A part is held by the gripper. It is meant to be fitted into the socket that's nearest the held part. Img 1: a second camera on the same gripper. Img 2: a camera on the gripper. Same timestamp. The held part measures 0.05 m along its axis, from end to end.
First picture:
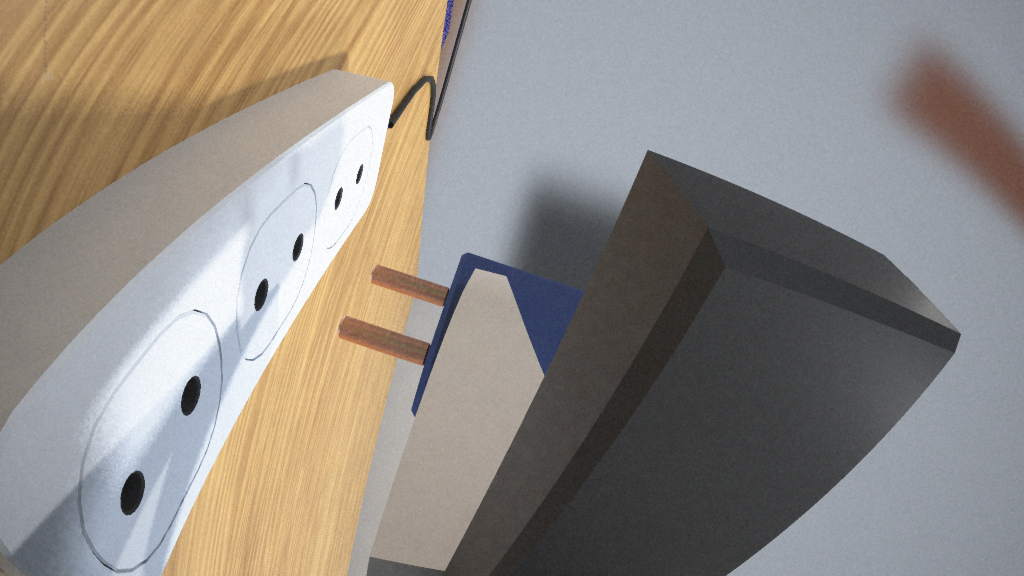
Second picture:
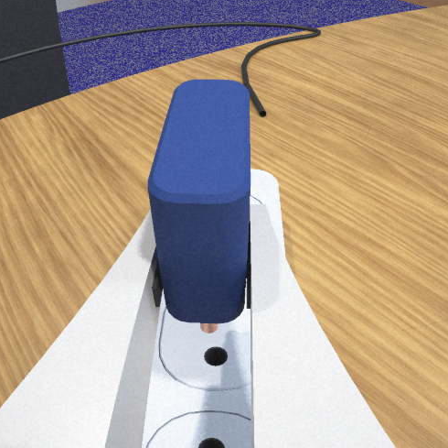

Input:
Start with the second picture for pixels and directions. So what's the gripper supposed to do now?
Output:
Swing the part's back end 3 degrees away from the camera, pivoting on its tip. Shift the part 0.001 m right and 0.003 m away from the camera. Then guide it straight in.
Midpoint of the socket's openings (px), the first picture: (280, 269)
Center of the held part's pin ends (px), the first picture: (357, 297)
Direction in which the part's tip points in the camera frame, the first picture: [-0.95, -0.31, -0.11]
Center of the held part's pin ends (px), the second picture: (211, 295)
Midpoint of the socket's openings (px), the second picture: (217, 328)
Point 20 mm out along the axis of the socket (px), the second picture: (214, 282)
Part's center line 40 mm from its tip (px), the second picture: (206, 168)
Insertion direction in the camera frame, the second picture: [0.00, 0.82, 0.58]
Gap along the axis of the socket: 0.018 m
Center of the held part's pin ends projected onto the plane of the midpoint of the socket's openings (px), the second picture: (214, 336)
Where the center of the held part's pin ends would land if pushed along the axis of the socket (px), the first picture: (275, 273)
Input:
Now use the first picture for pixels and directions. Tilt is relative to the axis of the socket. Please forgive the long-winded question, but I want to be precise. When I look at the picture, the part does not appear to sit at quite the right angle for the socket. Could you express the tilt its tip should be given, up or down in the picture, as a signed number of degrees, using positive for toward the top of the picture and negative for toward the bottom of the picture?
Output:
-3°
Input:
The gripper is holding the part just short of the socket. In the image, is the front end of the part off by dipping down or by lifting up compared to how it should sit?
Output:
up
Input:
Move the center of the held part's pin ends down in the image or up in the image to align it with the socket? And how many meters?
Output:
Up, 0.001 m
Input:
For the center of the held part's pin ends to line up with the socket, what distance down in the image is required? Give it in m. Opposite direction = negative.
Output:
-0.001
